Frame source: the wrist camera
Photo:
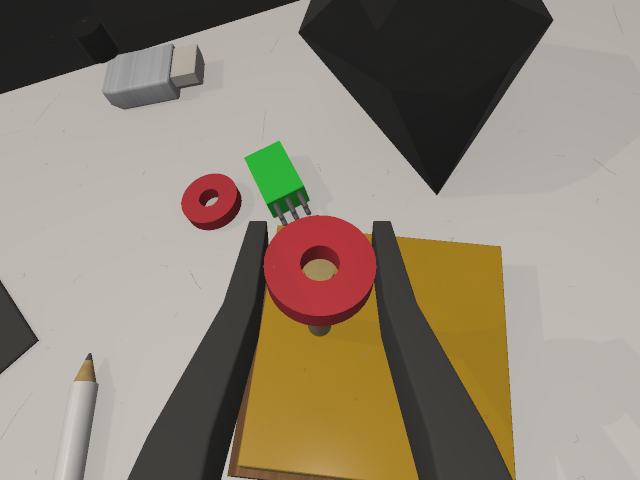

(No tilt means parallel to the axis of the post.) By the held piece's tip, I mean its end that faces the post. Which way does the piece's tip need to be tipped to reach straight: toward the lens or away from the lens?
Away from the lens, by 2°.

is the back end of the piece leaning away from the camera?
yes

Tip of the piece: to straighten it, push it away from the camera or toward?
Away

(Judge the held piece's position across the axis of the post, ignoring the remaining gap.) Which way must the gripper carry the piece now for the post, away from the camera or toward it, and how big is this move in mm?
Away from the camera, 2.2 mm.
